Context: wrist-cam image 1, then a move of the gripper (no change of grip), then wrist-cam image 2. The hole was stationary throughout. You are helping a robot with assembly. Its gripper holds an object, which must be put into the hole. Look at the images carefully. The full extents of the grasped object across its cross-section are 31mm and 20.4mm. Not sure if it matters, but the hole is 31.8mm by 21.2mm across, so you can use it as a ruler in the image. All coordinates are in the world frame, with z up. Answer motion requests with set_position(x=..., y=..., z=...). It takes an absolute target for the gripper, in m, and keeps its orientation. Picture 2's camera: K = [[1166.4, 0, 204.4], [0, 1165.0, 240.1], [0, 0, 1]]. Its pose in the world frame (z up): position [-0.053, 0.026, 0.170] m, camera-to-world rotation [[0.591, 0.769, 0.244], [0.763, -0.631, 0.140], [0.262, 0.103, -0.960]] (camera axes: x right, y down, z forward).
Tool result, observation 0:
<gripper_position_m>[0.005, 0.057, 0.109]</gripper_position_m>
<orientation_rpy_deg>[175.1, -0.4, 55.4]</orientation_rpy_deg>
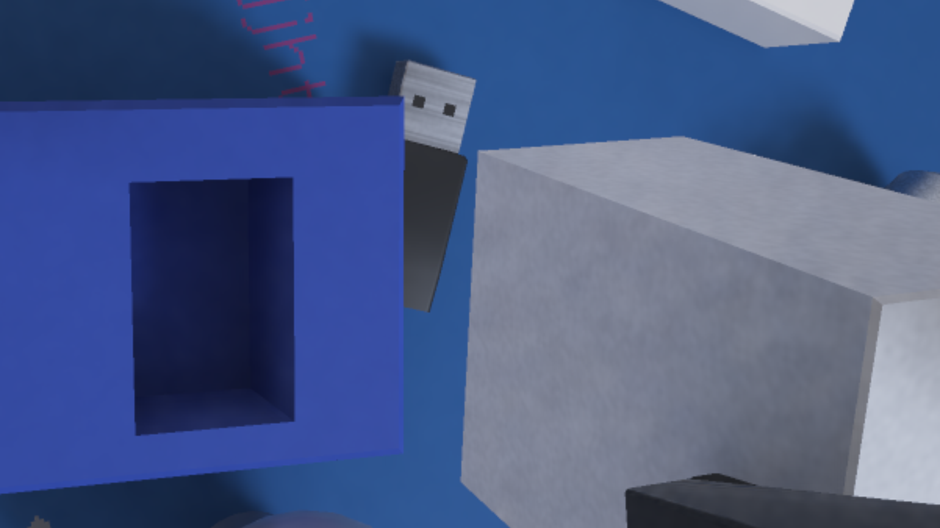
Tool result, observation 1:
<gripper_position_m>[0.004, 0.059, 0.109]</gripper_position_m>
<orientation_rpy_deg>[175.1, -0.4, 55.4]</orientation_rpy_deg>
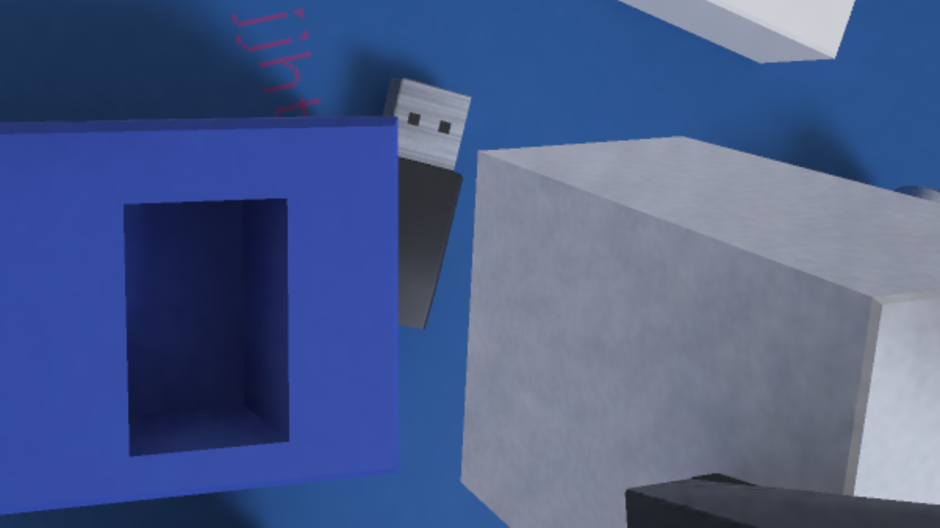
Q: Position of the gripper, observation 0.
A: [0.005, 0.057, 0.109]
